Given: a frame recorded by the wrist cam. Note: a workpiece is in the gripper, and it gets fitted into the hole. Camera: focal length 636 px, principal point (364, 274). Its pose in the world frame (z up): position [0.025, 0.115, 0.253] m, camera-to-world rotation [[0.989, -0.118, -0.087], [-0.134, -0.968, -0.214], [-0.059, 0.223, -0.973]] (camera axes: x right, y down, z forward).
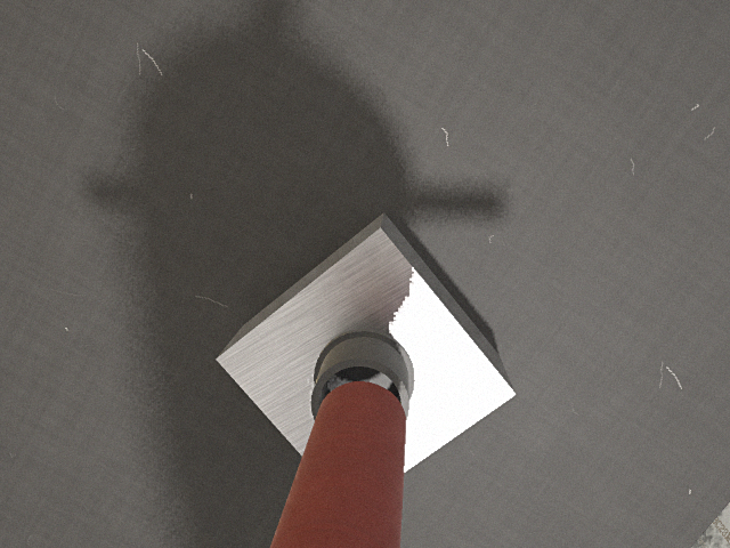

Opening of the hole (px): (360, 405)
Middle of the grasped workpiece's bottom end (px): (361, 423)
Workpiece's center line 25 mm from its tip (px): (352, 471)
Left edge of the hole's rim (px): (319, 399)
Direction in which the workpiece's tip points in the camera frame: [0.09, -0.24, 0.97]
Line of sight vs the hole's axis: 25 degrees
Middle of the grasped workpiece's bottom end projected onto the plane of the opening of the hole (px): (365, 398)
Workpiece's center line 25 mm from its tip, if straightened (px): (355, 469)

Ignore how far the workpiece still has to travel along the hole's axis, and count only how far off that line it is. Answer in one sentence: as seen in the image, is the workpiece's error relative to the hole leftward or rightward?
Its error is rightward.

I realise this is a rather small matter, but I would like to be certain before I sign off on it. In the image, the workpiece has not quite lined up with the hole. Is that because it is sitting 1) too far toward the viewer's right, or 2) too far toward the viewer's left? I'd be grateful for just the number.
1

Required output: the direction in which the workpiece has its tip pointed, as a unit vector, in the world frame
[0.03, 0.02, -1.00]

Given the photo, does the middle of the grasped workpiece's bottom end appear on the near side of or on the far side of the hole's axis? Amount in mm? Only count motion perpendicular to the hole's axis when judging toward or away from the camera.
2.5 mm to the near side

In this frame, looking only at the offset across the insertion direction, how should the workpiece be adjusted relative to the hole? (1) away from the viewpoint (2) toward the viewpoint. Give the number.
1

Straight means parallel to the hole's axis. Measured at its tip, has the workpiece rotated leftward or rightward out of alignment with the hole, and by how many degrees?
Rightward, 2°

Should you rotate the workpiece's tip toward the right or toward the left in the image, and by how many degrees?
Toward the left, 2°

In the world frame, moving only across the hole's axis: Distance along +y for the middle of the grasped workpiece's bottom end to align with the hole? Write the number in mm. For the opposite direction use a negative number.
-2.1

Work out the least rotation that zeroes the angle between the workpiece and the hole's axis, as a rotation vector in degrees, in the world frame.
[-1, 2, 0]
